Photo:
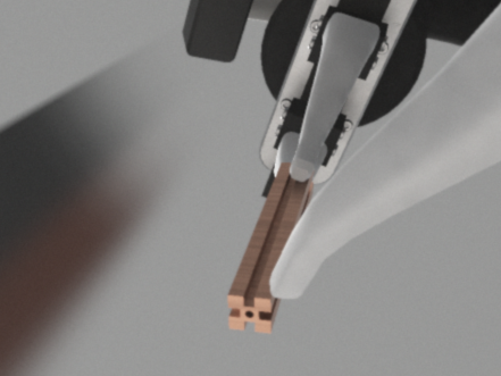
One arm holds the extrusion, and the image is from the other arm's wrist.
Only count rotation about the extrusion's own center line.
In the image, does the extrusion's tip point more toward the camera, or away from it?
Toward

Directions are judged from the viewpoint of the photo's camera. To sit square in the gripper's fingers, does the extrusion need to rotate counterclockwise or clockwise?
Clockwise
